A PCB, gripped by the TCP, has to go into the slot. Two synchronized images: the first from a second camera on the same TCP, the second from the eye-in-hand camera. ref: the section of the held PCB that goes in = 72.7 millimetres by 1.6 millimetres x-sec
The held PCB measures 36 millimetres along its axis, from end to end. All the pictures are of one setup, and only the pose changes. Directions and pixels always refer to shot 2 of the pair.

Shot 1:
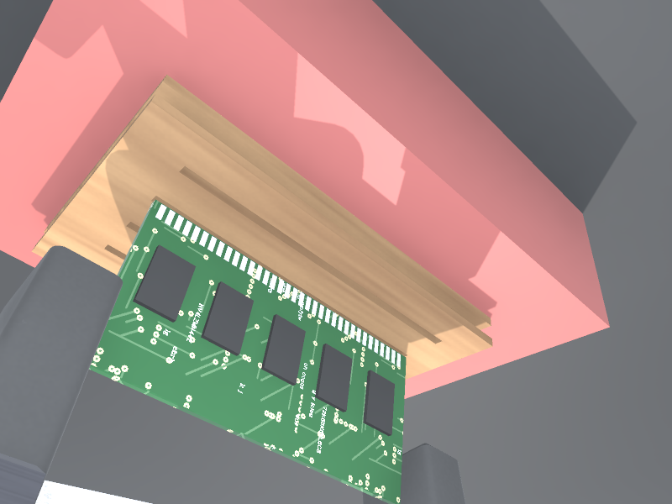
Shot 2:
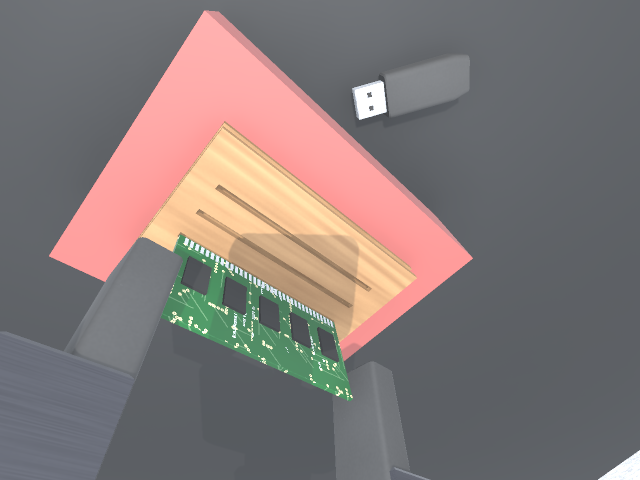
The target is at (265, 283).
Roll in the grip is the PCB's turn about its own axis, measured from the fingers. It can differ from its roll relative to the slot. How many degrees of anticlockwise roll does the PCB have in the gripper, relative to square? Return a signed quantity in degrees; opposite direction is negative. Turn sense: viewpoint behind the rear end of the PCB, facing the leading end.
0

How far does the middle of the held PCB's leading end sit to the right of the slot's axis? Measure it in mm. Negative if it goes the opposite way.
0.0

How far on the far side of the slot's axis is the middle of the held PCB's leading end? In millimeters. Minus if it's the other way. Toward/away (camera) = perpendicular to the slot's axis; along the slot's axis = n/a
0.0

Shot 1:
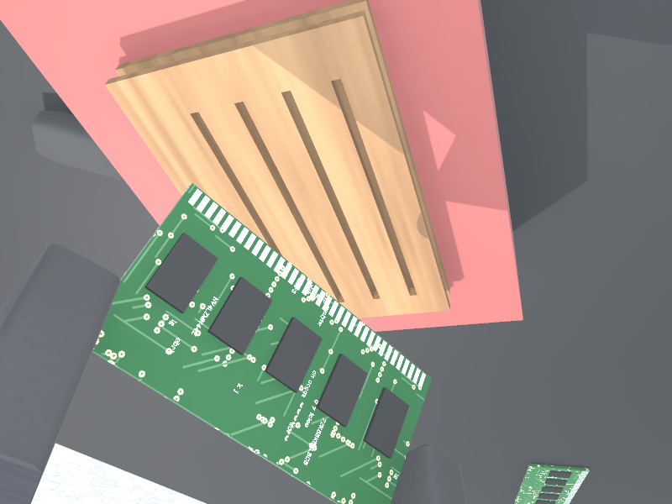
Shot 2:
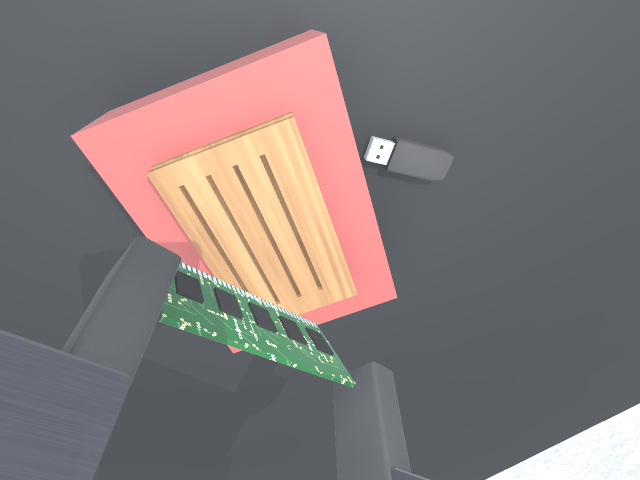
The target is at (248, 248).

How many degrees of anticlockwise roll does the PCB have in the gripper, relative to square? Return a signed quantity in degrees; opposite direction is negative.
1

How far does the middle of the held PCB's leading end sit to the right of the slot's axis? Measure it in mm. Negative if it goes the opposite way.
0.8

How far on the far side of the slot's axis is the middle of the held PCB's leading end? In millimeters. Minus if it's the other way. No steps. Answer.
2.8

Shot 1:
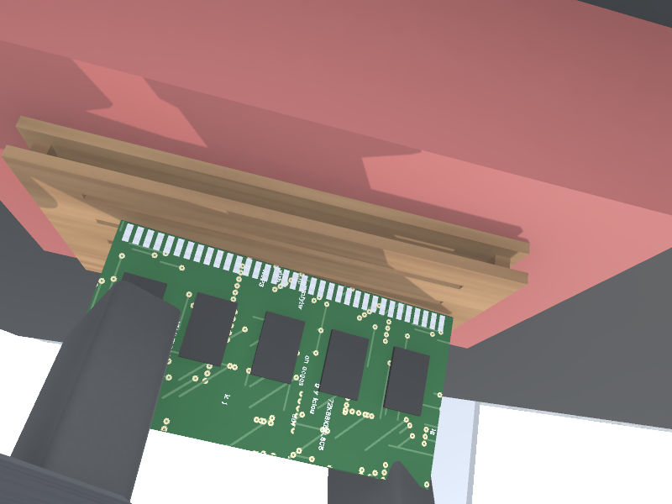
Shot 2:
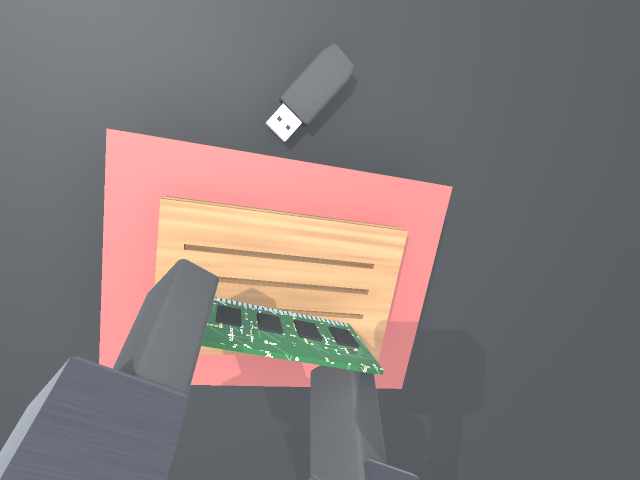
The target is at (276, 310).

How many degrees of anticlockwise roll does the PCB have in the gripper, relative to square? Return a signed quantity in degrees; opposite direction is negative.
20

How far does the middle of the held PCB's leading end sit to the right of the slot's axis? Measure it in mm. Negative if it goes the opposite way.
-4.7

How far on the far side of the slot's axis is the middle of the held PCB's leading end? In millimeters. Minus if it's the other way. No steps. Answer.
-2.4
